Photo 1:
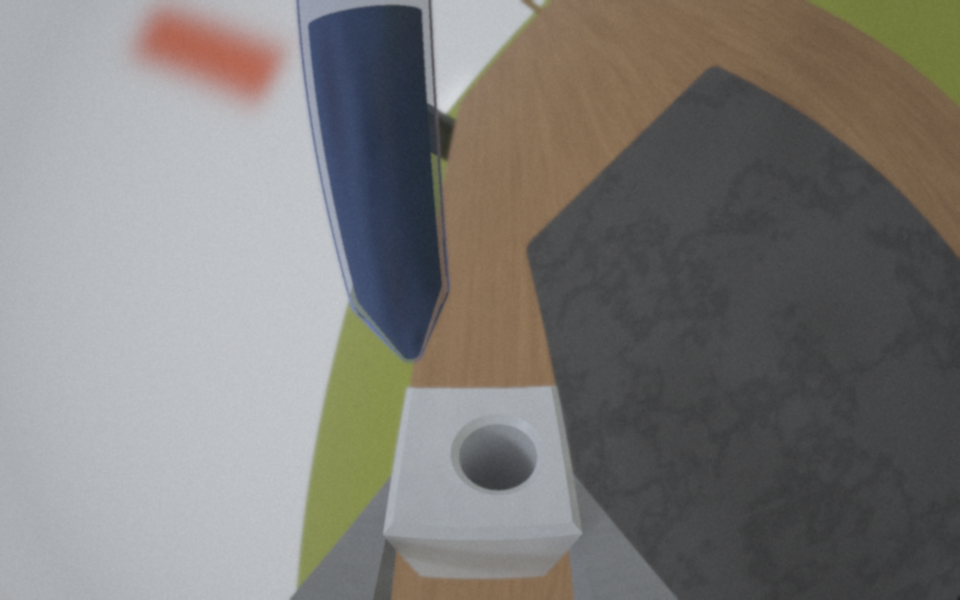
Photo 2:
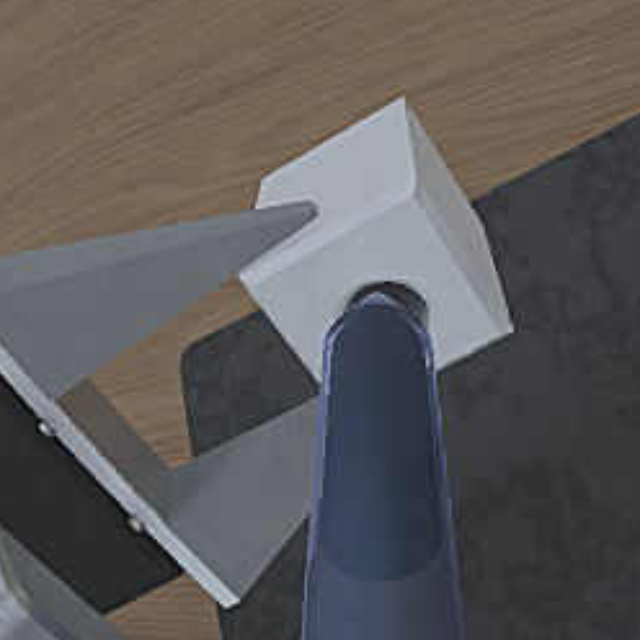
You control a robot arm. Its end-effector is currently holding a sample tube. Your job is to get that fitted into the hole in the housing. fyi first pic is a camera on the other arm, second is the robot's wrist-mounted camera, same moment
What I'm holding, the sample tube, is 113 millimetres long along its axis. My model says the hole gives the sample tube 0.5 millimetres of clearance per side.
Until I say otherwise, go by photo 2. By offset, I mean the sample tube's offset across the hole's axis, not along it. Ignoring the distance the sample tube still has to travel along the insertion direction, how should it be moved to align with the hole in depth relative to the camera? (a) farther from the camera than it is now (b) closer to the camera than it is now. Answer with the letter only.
a

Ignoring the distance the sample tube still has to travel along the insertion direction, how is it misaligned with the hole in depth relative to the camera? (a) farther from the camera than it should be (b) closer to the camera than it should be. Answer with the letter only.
b

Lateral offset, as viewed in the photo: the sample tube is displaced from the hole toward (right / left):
Left

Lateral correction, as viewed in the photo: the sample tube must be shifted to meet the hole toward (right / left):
Right
